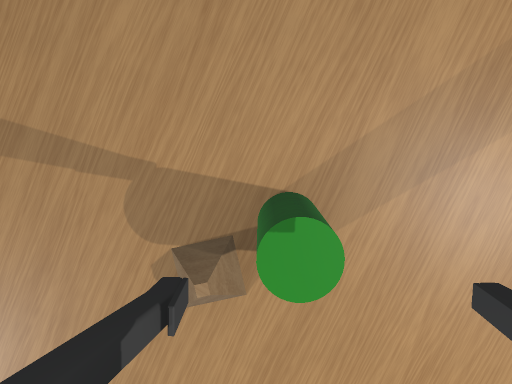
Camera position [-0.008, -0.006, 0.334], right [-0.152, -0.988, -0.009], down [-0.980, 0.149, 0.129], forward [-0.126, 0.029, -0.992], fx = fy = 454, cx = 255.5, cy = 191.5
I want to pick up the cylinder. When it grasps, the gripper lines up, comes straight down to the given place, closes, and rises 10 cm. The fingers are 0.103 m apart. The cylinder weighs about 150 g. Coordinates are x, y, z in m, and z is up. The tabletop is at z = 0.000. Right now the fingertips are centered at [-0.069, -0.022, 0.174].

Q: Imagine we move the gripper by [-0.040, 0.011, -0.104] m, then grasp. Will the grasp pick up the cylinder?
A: No.

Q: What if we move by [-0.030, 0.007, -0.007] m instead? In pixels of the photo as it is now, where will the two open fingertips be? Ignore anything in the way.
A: [186, 361] and [451, 366]
